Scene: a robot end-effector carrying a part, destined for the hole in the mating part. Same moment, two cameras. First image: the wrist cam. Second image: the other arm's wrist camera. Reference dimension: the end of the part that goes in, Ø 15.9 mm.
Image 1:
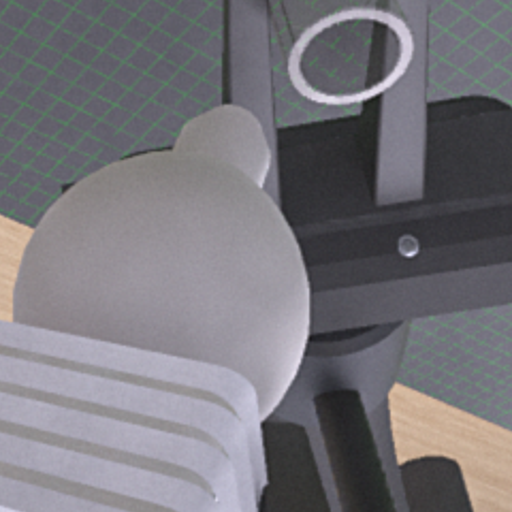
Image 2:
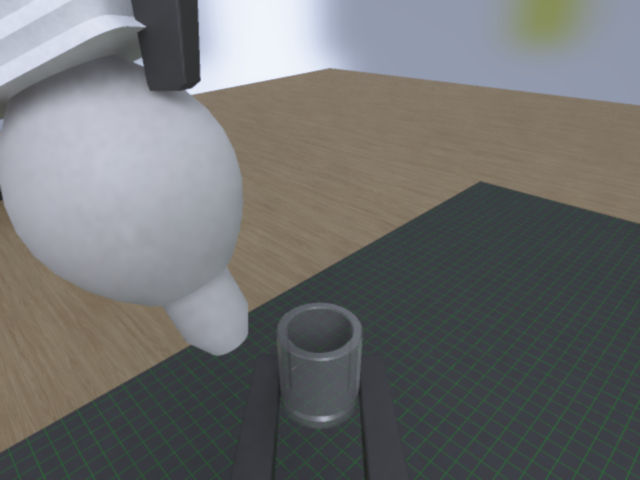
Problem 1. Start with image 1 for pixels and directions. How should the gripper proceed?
Tilt the part's tail end 22° to the right and 9° further from the camera, pivoting on its tip. Shift the part 22 mm to the right and 5 mm nearer to the camera. Then push it straight in.

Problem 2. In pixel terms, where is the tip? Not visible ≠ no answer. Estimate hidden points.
[234, 126]

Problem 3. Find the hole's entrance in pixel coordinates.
[350, 58]

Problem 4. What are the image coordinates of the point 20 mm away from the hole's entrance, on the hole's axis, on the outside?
[380, 142]

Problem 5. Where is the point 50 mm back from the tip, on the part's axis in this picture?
[137, 357]

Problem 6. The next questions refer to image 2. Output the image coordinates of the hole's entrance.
[319, 328]

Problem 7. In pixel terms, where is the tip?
[229, 340]

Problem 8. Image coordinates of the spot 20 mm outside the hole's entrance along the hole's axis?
[319, 261]

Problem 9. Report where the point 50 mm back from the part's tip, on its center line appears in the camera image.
[104, 142]

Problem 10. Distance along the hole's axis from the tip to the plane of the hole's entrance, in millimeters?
3 mm

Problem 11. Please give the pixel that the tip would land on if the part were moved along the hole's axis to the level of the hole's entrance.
[230, 351]

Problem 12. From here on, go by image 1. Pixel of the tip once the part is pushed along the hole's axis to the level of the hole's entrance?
[231, 113]
